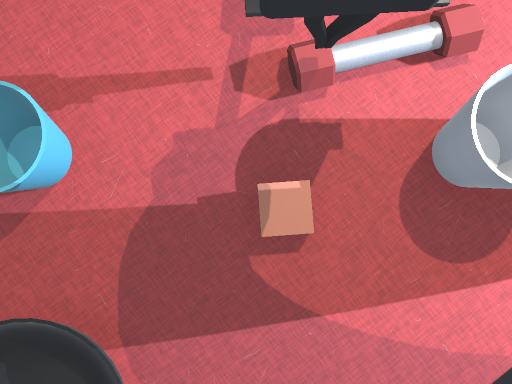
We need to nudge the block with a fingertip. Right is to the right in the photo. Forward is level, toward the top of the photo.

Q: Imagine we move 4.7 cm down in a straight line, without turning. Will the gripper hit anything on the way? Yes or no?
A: Yes
